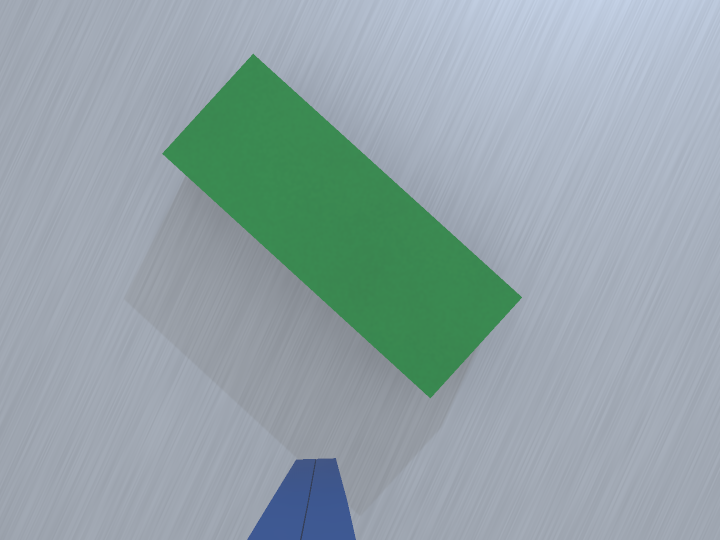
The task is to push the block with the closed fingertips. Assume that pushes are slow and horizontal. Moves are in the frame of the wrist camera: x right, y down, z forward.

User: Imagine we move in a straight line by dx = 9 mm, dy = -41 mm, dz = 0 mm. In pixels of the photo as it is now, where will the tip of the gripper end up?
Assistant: (370, 243)

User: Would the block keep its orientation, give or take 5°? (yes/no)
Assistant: no
